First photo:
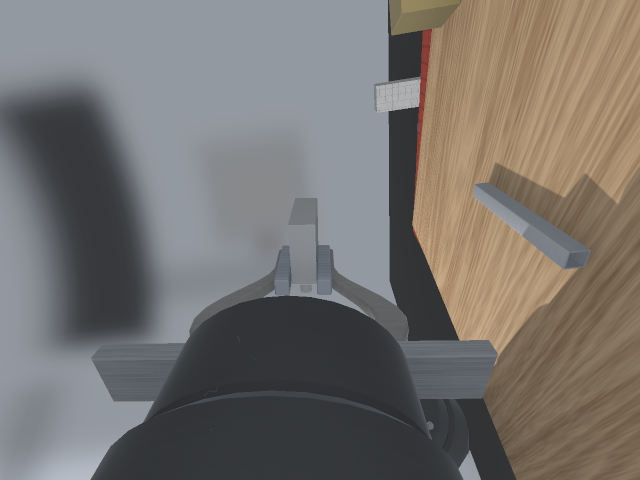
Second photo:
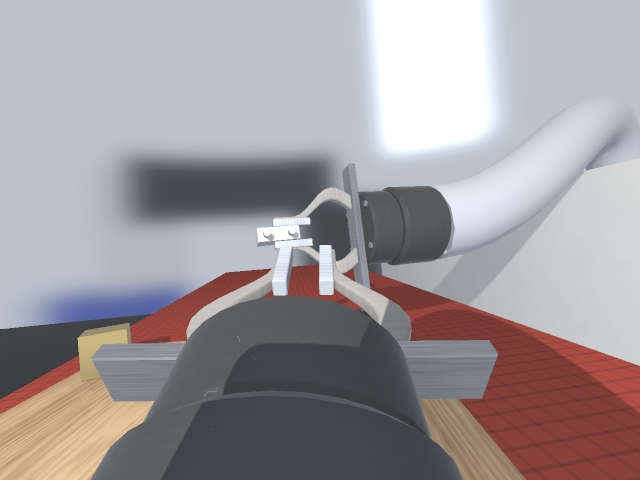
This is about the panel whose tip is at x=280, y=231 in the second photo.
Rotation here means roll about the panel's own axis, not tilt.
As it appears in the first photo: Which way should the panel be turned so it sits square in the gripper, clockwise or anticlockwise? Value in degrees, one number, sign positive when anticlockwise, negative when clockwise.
1
